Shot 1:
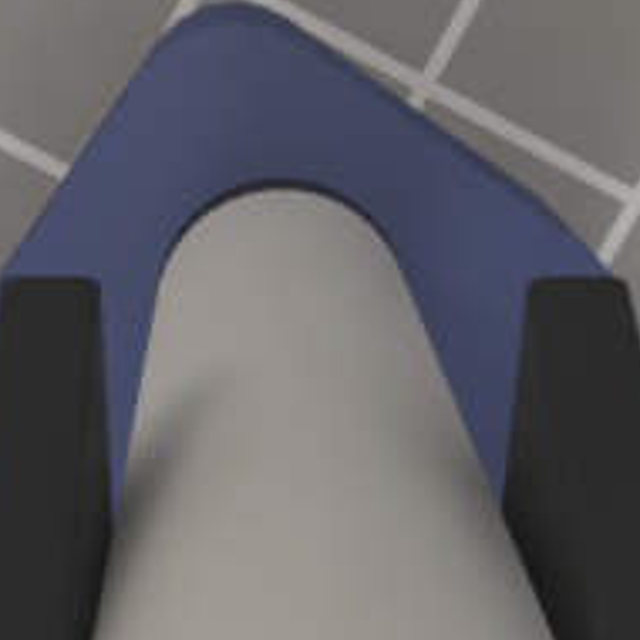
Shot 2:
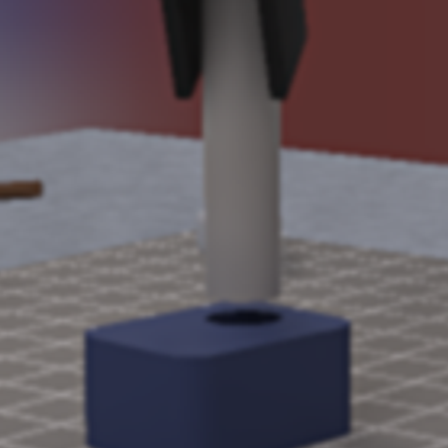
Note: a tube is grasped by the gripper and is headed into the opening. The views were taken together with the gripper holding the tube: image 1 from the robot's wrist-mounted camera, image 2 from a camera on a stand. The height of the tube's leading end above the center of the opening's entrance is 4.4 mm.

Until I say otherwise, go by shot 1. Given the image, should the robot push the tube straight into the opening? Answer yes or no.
Yes. It's lined up and straight, so guide it straight in.
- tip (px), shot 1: (281, 314)
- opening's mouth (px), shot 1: (280, 300)
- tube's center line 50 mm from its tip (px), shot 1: (312, 612)
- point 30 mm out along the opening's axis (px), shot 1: (295, 430)
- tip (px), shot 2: (243, 294)
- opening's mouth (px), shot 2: (243, 317)
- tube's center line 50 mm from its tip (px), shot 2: (240, 30)
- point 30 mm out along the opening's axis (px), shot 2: (242, 160)
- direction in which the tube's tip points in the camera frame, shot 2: [0.01, 1.00, 0.07]
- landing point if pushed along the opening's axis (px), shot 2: (243, 317)
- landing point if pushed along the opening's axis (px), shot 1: (280, 299)
